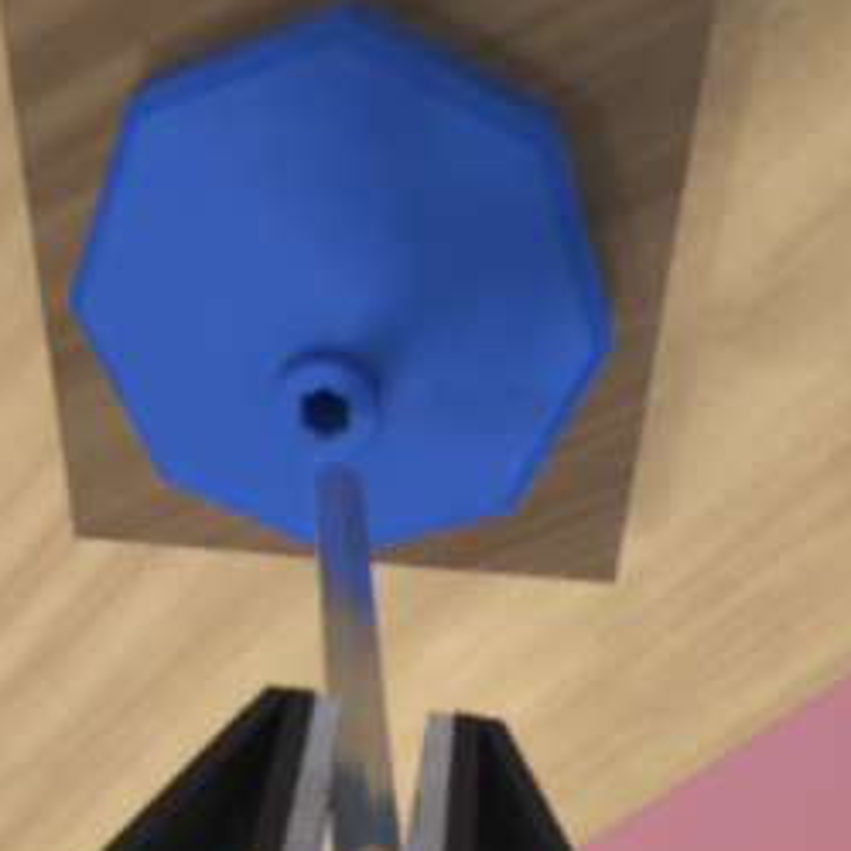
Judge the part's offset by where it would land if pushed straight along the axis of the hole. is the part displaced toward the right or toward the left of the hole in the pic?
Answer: toward the right

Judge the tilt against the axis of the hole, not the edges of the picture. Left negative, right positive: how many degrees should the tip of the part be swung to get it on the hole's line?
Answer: 9.7°

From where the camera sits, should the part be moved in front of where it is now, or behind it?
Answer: in front

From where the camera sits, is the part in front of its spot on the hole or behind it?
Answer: behind

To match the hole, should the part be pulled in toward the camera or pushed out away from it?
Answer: Pulled in
